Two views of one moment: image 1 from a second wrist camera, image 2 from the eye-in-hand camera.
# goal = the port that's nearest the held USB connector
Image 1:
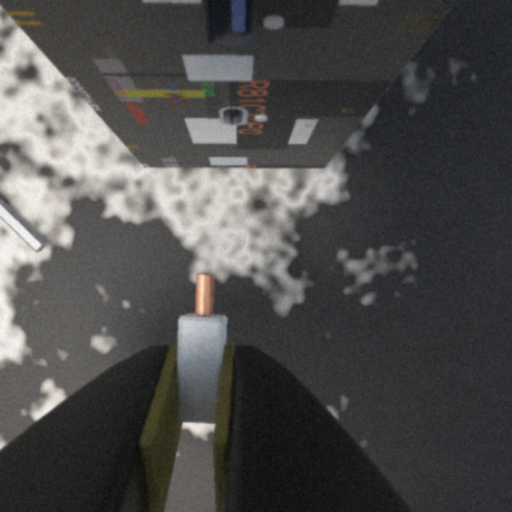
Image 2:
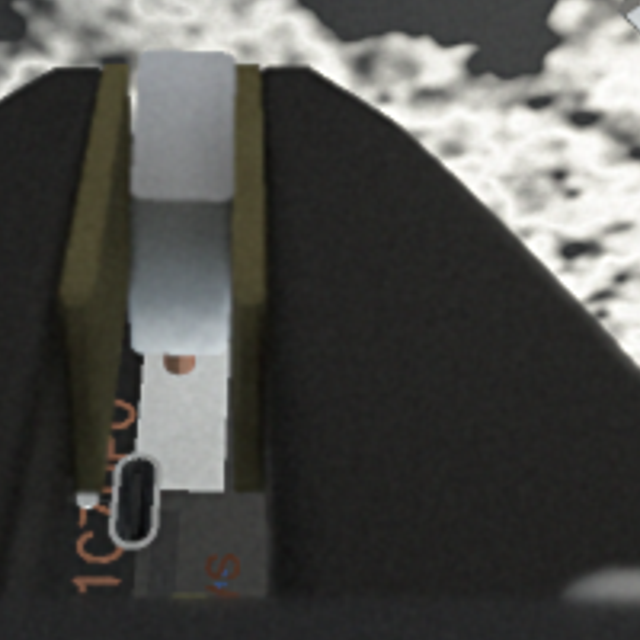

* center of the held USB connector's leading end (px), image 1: [205, 274]
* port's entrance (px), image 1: [233, 116]
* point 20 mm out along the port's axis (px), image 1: [234, 245]
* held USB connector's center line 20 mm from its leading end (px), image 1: [202, 389]
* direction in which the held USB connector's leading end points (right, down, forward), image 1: [0.05, -0.98, -0.19]
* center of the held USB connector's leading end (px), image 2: [180, 334]
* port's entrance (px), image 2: [135, 499]
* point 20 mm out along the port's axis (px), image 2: [122, 364]
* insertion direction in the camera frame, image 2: [0.01, 0.72, 0.69]
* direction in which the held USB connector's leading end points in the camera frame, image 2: [-0.03, 0.70, 0.71]
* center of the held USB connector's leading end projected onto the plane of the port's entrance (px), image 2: [189, 506]
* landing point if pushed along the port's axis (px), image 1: [202, 115]
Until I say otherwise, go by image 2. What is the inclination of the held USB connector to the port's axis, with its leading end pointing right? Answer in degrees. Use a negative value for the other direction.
-2.6
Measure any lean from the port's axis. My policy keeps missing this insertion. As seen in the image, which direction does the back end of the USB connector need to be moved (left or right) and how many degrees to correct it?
Left, 2.6 degrees
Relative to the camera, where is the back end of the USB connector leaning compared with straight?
Toward the camera
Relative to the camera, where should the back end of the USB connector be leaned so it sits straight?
Away from the camera
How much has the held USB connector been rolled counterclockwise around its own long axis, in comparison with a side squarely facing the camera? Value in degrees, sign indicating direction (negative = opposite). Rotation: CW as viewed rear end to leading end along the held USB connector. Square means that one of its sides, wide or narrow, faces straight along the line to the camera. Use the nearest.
-0.5
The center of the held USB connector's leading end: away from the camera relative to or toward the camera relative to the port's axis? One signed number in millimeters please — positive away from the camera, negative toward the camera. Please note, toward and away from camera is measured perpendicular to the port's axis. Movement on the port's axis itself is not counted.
-1.2
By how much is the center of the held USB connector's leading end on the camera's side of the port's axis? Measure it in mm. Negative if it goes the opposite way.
+1.2
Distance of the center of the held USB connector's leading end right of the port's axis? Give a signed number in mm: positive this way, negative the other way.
+4.8
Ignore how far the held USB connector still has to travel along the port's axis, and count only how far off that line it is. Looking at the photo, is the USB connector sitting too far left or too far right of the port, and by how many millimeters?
Too far right, 4.8 mm
